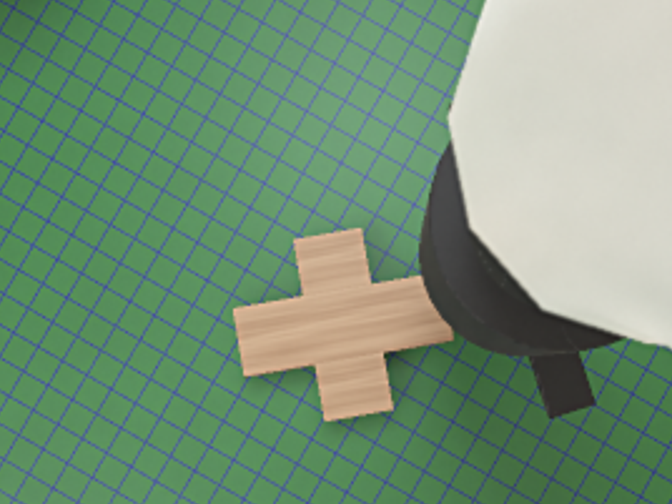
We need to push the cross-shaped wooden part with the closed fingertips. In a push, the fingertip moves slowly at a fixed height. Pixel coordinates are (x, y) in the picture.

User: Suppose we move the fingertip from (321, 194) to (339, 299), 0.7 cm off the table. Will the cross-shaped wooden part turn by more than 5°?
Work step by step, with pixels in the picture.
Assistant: In the picture, it goes mostly down.
The center of mass is at (344, 325).
The push's line passes through the center of mass.
Pushing down, through the center of mass, slides it with almost no turn.
Answer: No
